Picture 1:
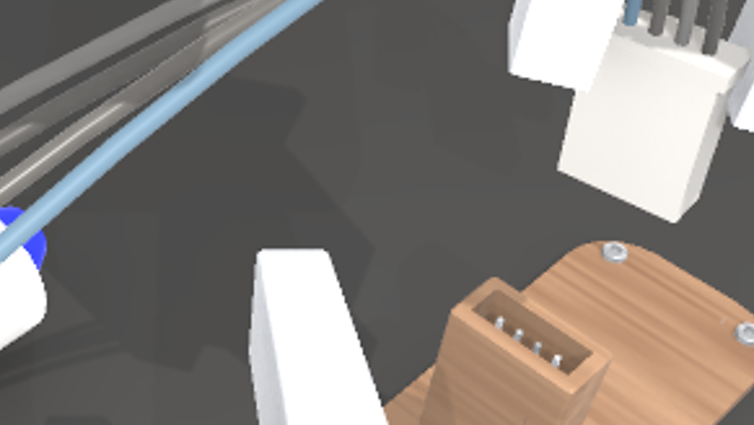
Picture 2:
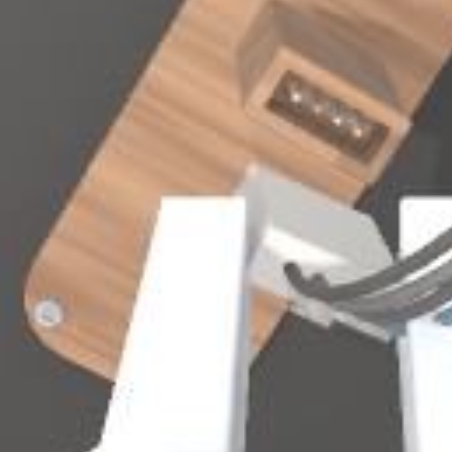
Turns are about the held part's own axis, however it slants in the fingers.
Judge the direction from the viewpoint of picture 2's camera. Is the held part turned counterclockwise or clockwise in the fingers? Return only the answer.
Clockwise

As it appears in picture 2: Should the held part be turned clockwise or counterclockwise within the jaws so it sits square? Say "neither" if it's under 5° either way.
Counterclockwise

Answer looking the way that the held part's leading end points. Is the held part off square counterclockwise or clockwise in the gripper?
Clockwise
